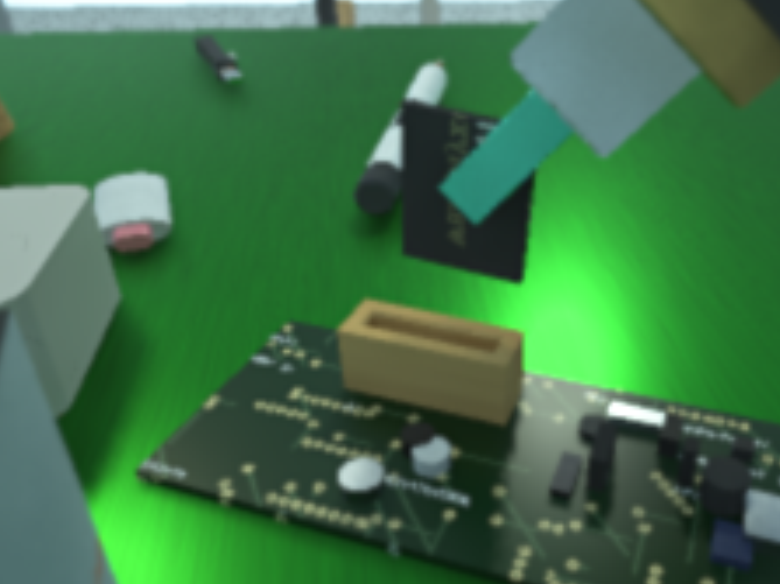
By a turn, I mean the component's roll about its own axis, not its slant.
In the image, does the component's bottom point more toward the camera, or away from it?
Away
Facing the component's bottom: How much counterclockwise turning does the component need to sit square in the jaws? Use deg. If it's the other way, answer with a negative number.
-0.2
